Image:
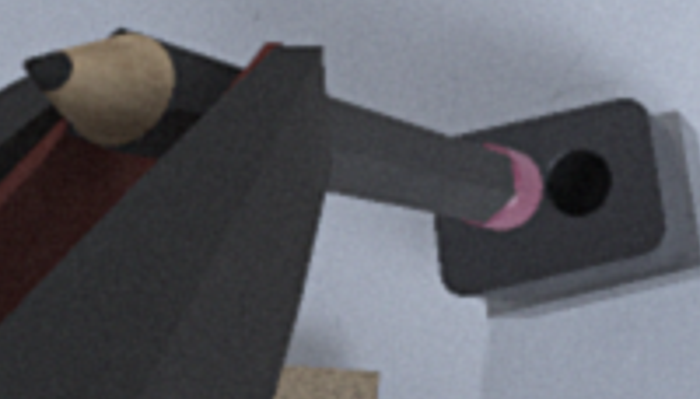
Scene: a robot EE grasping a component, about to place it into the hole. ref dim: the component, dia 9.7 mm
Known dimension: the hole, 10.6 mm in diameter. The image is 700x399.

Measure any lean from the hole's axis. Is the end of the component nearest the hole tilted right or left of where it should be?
right

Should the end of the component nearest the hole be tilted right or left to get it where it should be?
left

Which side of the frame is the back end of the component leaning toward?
Left

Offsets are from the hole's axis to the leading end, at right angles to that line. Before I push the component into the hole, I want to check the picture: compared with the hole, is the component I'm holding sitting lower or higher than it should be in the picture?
lower

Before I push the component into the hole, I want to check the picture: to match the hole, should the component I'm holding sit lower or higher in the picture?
higher
